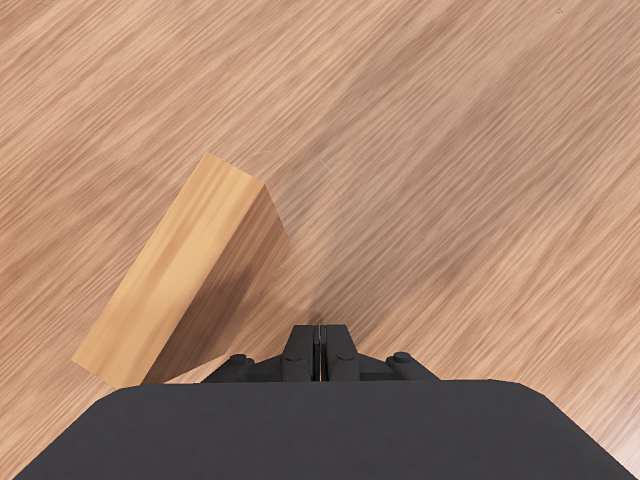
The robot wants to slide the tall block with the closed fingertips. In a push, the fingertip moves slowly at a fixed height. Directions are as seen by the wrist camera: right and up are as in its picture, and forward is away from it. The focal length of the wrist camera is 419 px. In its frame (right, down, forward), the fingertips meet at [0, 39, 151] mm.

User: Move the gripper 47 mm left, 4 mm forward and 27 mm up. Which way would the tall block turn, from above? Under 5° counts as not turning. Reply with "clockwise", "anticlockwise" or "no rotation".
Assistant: clockwise
